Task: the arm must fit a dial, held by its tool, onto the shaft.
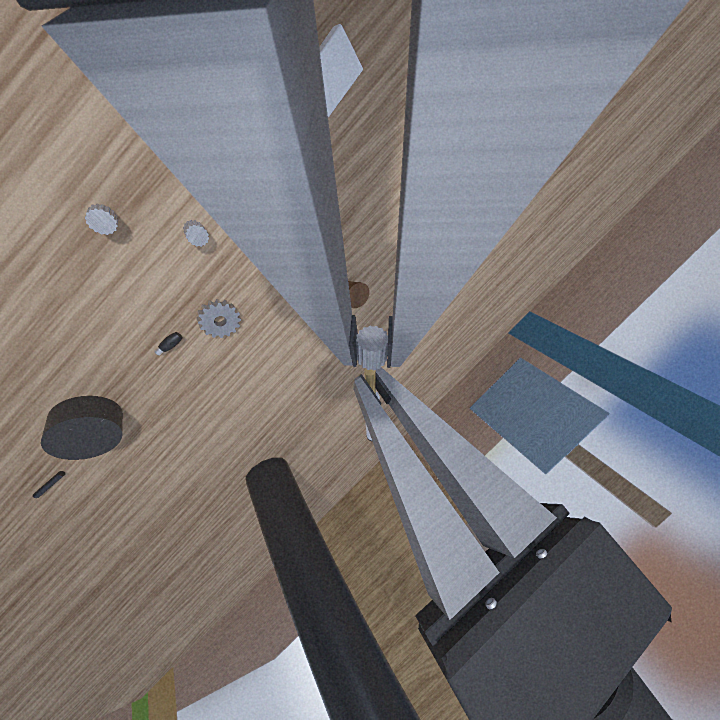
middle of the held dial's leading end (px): x=371, y=357
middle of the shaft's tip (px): x=369, y=371
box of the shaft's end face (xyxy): [364, 366, 375, 375]
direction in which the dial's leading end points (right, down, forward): [0.01, 0.55, 0.83]
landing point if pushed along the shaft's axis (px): x=372, y=381
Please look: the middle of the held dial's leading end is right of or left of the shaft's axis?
right
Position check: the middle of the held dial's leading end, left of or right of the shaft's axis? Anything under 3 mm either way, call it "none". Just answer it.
none
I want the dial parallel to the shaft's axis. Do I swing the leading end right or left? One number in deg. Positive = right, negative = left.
+2
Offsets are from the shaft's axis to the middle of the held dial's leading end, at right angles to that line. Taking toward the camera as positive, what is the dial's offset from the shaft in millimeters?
7 mm
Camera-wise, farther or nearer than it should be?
Nearer
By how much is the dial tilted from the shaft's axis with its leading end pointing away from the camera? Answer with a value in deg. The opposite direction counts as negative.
+1
